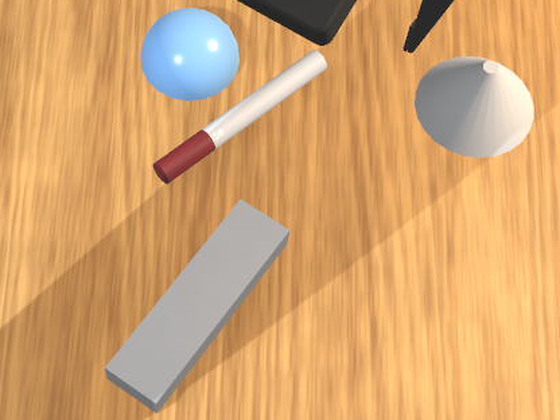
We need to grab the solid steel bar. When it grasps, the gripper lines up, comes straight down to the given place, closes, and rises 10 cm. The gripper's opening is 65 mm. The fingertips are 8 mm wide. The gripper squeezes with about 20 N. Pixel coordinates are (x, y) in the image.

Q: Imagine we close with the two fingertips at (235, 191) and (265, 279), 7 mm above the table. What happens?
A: It slips out as the fingers close.
